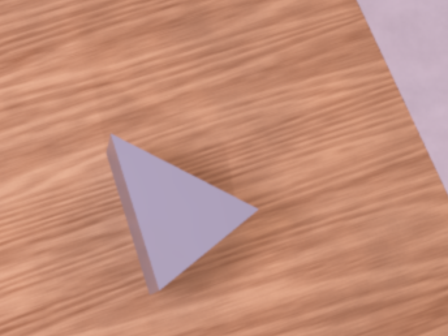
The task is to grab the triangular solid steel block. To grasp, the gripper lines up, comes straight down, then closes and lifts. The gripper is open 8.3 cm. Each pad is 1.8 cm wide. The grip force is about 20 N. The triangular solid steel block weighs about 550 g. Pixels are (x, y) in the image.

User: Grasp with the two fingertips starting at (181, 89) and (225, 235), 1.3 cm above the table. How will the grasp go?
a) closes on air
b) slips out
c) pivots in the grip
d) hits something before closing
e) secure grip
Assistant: d
